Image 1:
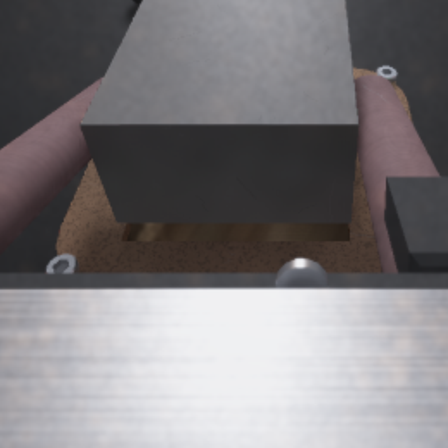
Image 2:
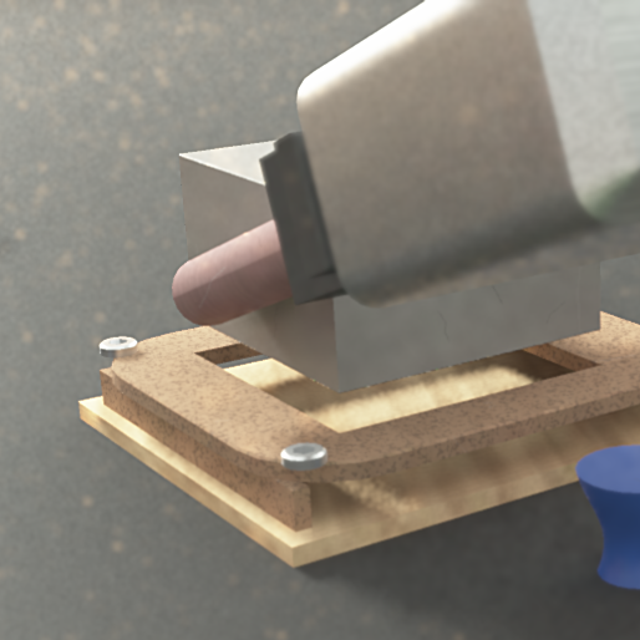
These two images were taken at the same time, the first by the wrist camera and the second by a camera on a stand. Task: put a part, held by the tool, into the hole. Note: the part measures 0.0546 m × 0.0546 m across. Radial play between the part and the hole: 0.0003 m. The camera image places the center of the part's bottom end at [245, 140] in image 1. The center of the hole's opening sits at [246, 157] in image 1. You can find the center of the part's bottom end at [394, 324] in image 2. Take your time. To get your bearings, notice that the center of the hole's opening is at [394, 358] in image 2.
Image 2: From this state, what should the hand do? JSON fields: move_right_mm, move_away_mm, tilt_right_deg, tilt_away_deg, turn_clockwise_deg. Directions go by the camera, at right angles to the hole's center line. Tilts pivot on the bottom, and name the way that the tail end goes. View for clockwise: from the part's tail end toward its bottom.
{"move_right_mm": -0.2, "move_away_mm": -0.1, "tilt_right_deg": 0, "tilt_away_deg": 0, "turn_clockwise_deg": 0}

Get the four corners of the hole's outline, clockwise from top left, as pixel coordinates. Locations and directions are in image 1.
[169, 94], [339, 94], [350, 241], [120, 241]

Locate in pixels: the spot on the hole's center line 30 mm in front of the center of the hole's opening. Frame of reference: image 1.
[236, 72]

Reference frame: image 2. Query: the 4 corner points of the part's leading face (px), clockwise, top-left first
[193, 319], [437, 270], [600, 330], [339, 394]

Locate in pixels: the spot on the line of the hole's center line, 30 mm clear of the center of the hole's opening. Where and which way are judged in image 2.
[386, 201]

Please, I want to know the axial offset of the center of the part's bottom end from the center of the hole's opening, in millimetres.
7 mm

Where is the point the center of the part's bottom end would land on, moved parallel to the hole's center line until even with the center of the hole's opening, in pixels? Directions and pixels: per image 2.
[395, 358]

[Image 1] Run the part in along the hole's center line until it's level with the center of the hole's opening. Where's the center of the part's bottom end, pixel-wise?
[247, 157]
